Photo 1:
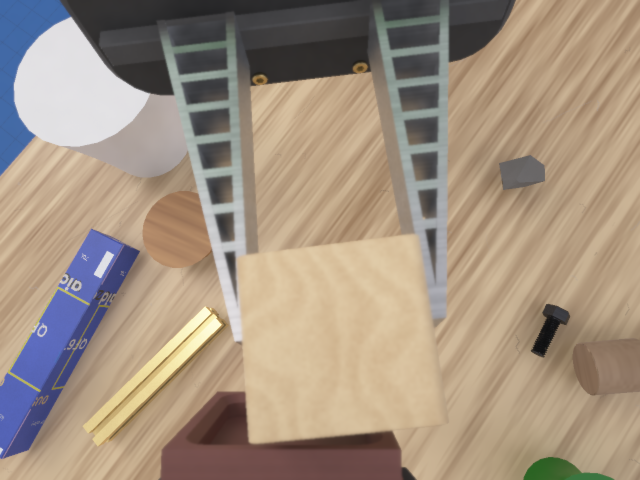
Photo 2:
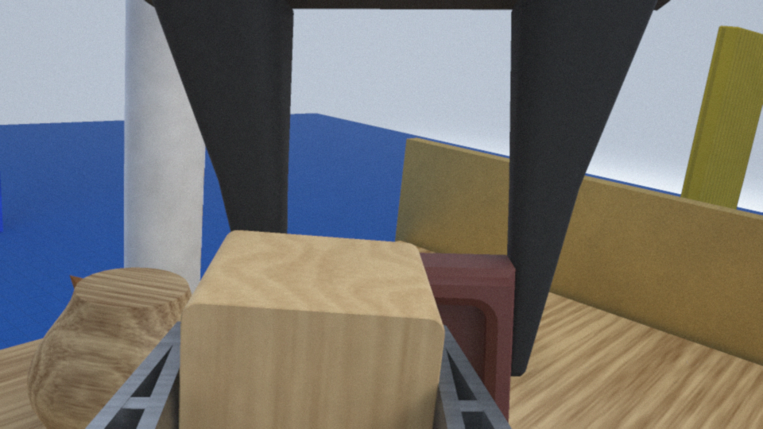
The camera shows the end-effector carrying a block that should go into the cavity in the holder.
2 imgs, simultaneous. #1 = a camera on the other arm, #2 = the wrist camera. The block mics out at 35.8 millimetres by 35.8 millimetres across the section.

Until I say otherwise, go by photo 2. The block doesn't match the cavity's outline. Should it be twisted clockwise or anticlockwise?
anticlockwise

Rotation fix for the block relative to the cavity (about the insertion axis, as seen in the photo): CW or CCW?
CCW

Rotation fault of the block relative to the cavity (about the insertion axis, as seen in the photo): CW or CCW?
CW

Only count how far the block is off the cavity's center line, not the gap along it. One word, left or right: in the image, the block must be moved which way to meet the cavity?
right

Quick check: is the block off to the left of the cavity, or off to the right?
It's off to the left.

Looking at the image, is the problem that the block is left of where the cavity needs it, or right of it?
It's left of it.

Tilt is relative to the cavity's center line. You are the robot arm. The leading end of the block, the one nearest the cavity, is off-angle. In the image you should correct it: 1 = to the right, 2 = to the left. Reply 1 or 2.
1

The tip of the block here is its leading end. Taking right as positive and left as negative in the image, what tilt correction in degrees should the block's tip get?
7.7°

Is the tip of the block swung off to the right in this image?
No.

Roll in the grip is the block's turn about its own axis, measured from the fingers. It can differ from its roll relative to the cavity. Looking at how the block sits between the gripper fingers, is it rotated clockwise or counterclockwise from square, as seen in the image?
Clockwise

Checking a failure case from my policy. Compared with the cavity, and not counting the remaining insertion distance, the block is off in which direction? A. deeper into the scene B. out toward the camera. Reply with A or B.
B

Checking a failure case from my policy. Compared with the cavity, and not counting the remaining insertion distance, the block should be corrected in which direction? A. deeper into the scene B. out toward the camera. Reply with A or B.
A

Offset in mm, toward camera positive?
11.6 mm

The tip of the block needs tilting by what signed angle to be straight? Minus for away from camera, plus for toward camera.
-5.0°
